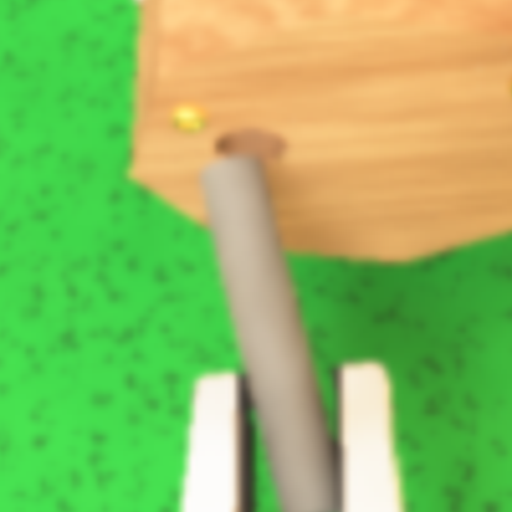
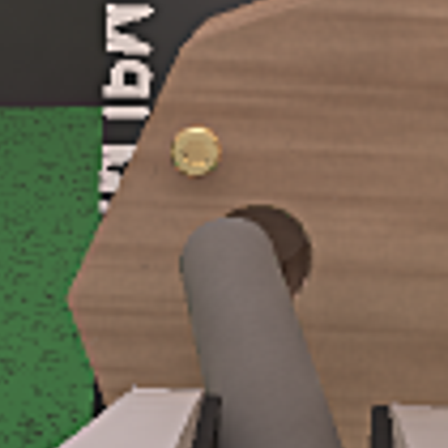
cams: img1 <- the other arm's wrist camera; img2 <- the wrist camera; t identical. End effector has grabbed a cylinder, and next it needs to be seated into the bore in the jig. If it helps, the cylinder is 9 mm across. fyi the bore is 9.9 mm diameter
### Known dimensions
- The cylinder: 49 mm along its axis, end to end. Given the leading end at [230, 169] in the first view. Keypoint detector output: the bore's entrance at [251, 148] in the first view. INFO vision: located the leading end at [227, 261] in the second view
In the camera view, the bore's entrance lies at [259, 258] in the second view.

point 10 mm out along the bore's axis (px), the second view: [254, 285]
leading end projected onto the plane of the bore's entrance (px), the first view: [230, 148]
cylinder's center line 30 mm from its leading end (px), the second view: [275, 434]
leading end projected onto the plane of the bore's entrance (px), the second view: [229, 253]
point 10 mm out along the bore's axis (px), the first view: [251, 212]

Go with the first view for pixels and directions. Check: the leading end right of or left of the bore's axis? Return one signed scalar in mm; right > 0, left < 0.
-3

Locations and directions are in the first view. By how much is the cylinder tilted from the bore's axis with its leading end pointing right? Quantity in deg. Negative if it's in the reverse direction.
-13

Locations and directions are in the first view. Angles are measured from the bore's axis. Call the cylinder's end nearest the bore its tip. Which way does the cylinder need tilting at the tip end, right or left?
Right

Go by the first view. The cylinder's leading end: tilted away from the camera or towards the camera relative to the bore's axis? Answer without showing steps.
towards

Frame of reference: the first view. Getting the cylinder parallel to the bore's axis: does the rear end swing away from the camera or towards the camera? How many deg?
towards, 9°

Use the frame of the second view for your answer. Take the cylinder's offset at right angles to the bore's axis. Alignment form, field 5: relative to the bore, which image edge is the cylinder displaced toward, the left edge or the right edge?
Left edge
